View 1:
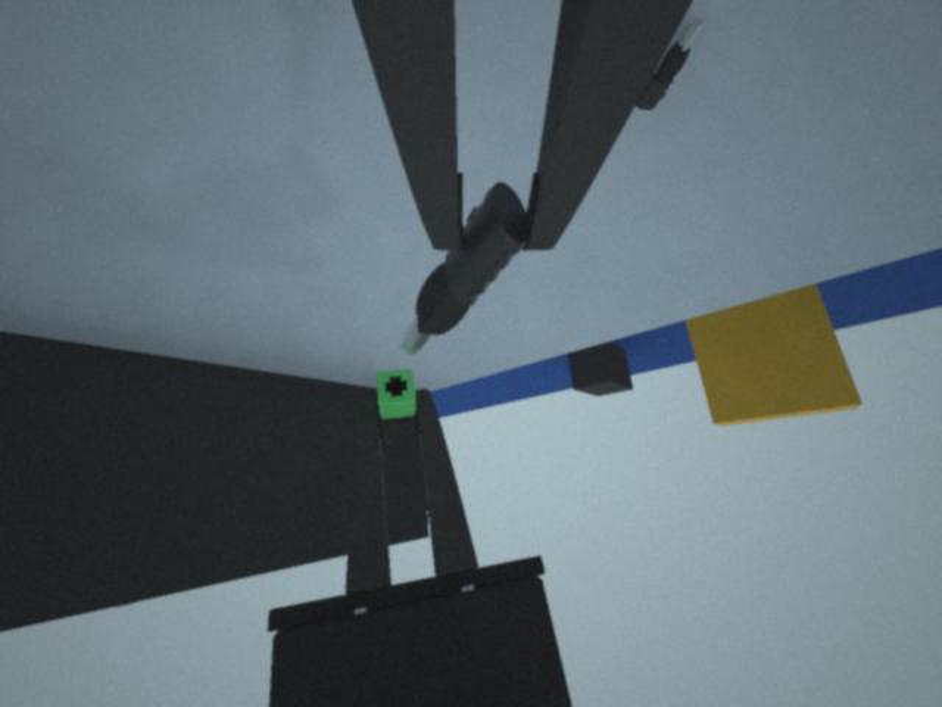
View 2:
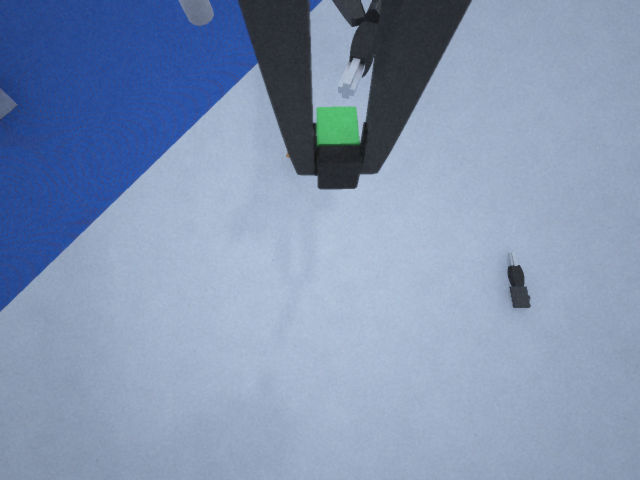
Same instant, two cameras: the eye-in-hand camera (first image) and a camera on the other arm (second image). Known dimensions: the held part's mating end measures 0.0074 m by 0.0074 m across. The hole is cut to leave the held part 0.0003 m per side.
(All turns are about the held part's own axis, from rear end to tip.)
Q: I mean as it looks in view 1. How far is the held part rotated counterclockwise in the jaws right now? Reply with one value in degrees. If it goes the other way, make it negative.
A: 9
